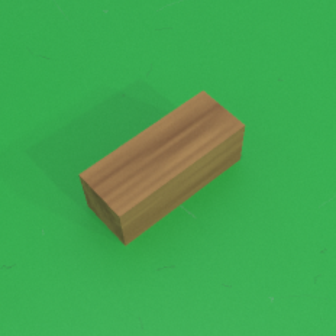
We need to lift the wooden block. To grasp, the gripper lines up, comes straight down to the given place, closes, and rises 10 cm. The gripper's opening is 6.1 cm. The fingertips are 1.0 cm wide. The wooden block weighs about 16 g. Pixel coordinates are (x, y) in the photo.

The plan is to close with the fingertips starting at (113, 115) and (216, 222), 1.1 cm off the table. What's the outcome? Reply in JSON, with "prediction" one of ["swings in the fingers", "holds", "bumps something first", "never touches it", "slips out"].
{"prediction": "holds"}
